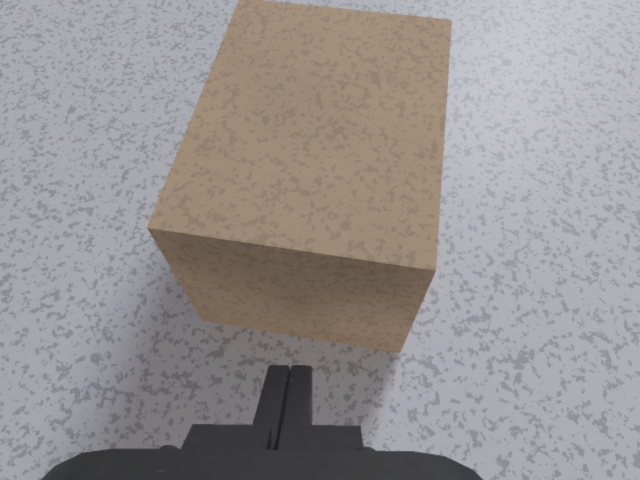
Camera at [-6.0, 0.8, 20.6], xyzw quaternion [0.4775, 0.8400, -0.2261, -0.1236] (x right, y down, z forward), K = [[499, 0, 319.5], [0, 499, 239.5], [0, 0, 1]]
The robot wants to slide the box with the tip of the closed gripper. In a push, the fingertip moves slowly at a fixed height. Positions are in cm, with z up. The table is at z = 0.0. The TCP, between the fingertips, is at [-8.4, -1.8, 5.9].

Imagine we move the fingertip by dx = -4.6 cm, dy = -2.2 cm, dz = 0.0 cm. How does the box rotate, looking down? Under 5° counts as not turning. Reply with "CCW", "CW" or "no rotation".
no rotation

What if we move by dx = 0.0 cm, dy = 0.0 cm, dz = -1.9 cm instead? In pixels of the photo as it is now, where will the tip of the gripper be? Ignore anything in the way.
[293, 406]

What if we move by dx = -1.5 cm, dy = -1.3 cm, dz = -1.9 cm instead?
[284, 348]
